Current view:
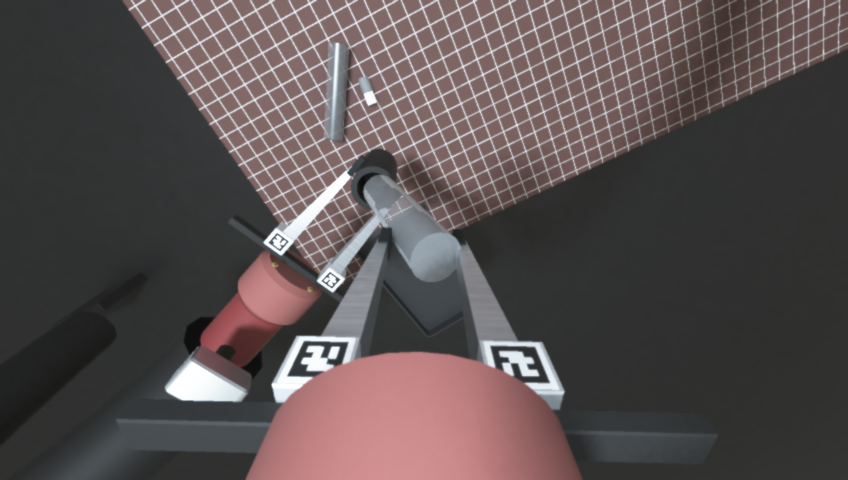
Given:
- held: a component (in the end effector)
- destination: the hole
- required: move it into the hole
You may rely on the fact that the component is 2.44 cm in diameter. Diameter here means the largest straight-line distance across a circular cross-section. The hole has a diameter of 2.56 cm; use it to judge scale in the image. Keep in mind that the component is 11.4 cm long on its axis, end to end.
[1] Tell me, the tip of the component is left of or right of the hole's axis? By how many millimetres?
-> 5.0 mm right

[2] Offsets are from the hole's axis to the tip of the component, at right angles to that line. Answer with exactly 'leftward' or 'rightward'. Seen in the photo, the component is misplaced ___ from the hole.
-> rightward

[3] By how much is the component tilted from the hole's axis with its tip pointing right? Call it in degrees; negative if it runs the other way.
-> -15

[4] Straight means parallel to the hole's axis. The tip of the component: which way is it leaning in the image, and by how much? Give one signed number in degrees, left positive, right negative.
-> 15°

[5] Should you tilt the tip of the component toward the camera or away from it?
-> toward

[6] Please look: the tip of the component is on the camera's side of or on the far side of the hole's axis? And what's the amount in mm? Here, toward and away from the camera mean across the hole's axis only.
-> 3.1 mm to the camera's side

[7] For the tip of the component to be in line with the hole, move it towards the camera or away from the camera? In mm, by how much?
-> 3.1 mm away
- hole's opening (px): (373, 188)
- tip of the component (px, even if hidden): (379, 190)
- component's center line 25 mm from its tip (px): (388, 200)
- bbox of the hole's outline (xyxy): [356, 172, 390, 204]
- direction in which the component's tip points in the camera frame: [-0.33, -0.37, 0.87]
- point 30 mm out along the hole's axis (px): (370, 201)
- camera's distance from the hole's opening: 26.3 cm
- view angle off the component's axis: 20 deg
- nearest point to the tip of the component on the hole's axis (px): (372, 193)
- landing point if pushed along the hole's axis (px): (380, 186)
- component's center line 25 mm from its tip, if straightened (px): (377, 201)
